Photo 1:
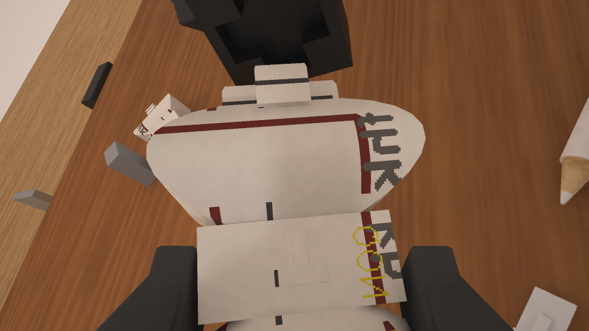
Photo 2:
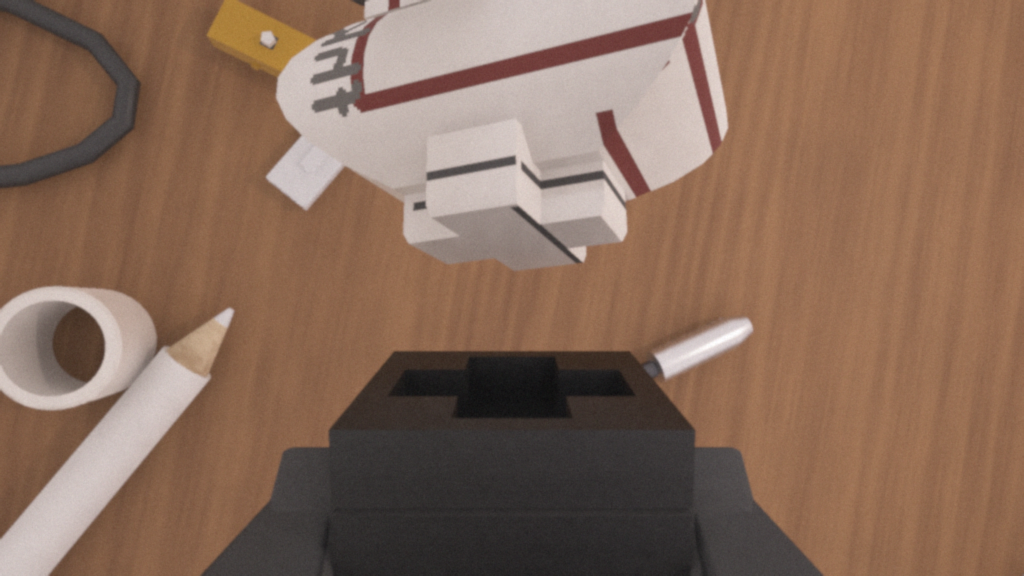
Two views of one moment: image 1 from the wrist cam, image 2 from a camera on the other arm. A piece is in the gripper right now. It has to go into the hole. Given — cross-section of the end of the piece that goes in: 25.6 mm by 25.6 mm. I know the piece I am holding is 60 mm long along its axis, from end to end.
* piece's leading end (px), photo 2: [515, 242]
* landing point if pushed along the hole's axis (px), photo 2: [515, 366]
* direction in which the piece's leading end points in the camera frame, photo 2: [0.01, 0.97, -0.24]
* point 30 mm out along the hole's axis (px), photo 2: [512, 113]
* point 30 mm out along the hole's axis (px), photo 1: [262, 113]

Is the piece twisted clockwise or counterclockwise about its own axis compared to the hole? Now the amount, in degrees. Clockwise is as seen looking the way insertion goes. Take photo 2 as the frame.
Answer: clockwise, 22 degrees

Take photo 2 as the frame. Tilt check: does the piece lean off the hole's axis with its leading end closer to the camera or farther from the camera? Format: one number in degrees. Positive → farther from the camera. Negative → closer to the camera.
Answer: -21

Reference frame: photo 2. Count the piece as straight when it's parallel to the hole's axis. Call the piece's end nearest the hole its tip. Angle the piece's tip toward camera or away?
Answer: away
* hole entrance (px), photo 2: [512, 381]
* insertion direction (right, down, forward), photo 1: [0.03, -0.77, 0.64]

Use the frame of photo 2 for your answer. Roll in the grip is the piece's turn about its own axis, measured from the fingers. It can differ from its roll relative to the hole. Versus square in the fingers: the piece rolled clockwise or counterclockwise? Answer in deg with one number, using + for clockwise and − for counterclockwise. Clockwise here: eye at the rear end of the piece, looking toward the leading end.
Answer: 4
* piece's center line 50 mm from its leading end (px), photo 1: [302, 322]
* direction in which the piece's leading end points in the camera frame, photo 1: [-0.10, -0.93, 0.35]

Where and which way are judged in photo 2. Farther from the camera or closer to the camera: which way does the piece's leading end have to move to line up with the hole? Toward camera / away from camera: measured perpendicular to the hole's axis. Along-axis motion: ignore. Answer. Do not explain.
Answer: closer

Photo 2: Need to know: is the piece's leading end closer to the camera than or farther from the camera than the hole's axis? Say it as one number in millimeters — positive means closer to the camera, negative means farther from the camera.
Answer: -7.6
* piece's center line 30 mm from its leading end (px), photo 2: [512, 29]

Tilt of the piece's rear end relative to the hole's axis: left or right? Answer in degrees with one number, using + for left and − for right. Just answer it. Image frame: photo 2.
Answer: 1

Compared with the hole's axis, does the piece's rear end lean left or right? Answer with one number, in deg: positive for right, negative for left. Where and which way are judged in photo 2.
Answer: -1
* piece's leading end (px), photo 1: [279, 95]
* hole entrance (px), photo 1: [272, 31]
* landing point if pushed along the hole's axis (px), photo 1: [282, 56]
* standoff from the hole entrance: 15.6 mm
